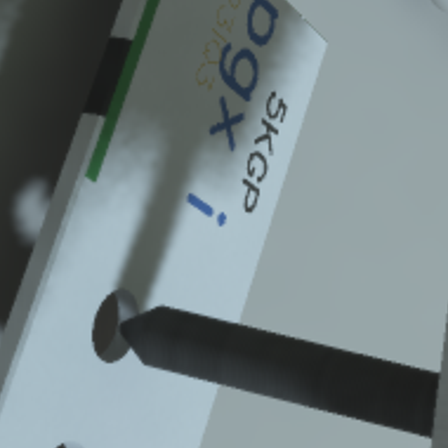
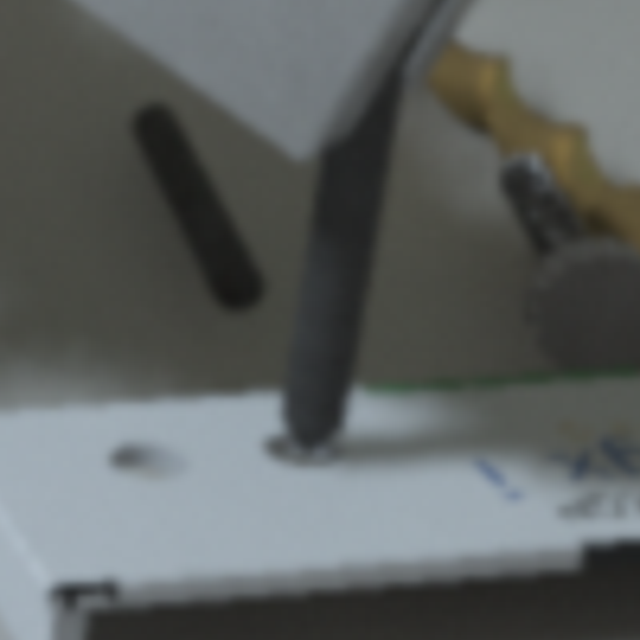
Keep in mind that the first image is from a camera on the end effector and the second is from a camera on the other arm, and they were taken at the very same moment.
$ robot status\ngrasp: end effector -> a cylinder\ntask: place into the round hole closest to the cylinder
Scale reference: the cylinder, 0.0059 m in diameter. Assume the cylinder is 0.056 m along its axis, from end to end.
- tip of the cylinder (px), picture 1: (122, 327)
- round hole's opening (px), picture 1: (116, 325)
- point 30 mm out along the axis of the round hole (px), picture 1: (396, 378)
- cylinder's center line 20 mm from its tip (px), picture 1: (312, 375)
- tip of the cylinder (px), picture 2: (307, 450)
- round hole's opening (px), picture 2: (302, 449)
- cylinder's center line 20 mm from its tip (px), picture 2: (338, 261)
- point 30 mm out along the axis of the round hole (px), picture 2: (343, 141)
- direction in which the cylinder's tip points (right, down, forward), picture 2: [-0.01, 0.85, 0.53]
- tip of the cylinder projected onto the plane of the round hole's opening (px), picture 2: (307, 453)
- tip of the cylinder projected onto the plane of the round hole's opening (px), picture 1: (120, 327)
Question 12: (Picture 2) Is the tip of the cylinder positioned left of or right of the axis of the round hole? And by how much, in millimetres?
0.4 mm right
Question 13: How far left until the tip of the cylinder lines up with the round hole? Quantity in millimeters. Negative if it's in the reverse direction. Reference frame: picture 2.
0.4
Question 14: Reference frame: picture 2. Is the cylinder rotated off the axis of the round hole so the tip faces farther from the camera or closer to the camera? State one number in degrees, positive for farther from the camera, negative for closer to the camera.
7.2
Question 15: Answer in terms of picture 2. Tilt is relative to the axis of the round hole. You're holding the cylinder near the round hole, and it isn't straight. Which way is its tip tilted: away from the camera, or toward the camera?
away
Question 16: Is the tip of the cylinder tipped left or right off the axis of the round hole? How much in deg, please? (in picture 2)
1.5 deg left
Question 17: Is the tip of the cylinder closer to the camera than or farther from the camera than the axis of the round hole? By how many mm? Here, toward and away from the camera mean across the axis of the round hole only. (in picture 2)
0.6 mm closer
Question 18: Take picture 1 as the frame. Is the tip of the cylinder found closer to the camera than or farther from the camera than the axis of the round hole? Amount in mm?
0.7 mm farther
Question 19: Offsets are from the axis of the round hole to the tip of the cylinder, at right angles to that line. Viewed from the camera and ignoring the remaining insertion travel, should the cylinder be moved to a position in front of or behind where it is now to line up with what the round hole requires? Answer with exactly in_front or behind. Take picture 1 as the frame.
in_front
